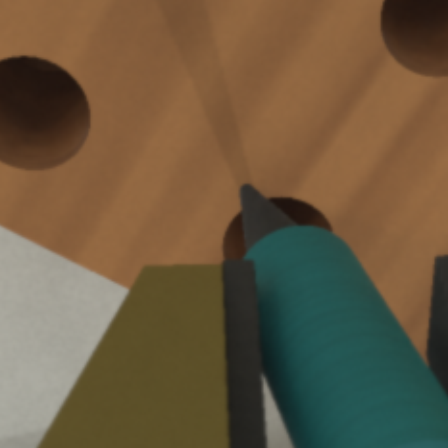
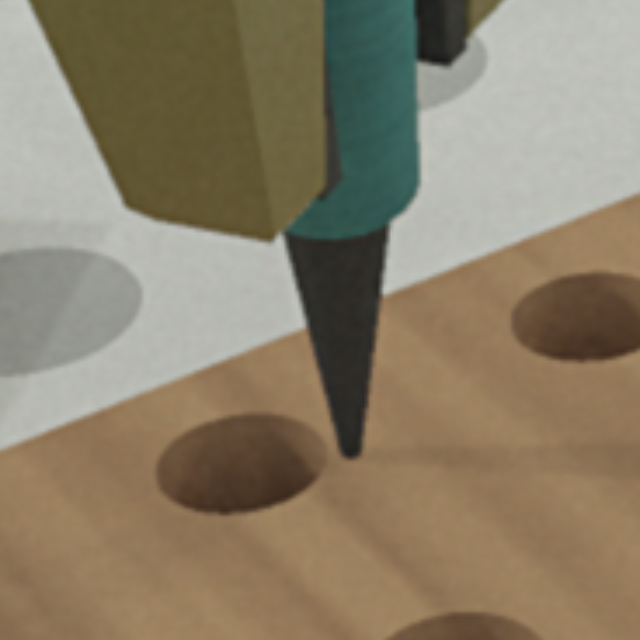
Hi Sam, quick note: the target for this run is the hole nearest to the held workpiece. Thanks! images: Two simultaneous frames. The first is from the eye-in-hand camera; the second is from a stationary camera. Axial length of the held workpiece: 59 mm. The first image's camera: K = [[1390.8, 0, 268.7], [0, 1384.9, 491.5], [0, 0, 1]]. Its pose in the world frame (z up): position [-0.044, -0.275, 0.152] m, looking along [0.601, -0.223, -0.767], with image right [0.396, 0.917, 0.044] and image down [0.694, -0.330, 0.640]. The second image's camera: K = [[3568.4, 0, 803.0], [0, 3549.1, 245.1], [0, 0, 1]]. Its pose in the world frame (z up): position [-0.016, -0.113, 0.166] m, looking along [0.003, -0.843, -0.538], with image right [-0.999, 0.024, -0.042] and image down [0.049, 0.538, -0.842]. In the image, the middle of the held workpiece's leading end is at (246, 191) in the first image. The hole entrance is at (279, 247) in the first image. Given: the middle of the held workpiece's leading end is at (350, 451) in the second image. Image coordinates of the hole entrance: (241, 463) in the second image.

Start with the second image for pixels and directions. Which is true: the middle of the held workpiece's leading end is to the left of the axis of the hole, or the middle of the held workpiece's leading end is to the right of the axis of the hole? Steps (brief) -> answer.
Tip at (350, 451), hole at (241, 463)
Gap along the axis ≈ 0.3 mm
Pushed straight in, it lands at (351, 454)
Its miss has a component of 109.9 px to the right
Scale that way ≈ 16.04 px/mm
Offset = 109.9 / 16.04 = 6.9 mm
Final answer: Right
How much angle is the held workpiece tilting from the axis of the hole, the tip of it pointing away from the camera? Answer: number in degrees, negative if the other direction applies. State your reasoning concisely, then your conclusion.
Tip at (350, 451)
20 mm back along its center line: (335, 220)
If it were straight, that would be at (314, 182)
The difference has a component of 34.7 px nearer to the camera
At about 8.65 px/mm, that's 34.7 / 8.65 = 4.0 mm
Its tail end leans asin(4.0 / 20) = 12° that way, so its tip points further from the camera
Final answer: 12
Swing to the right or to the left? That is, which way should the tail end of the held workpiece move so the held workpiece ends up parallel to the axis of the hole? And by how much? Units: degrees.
Left, 3°
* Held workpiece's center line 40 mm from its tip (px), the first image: (347, 381)
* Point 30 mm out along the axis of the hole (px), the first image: (297, 438)
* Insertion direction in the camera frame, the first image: [-0.04, -0.64, 0.77]
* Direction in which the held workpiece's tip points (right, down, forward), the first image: [-0.19, -0.51, 0.84]
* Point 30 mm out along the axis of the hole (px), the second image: (176, 50)
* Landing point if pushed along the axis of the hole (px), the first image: (246, 189)
